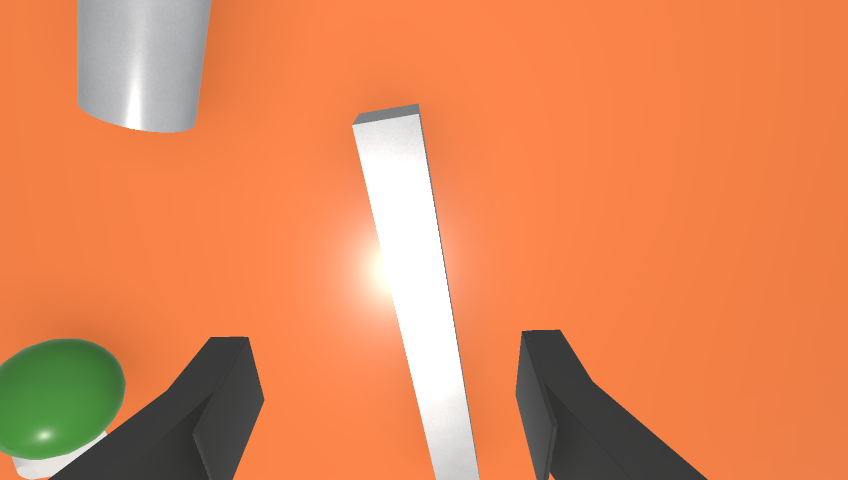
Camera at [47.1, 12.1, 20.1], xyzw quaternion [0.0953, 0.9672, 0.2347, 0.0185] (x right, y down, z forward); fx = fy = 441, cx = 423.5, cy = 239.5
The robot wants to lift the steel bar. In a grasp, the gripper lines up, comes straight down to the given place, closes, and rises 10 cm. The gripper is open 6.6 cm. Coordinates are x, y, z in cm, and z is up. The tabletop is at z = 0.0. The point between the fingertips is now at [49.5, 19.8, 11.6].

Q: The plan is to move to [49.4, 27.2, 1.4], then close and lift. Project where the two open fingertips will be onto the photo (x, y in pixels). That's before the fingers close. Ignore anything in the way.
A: [371, 334] and [495, 332]

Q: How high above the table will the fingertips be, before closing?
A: 1.4 cm

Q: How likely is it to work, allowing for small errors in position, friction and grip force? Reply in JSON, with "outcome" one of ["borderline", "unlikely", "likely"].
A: {"outcome": "likely"}
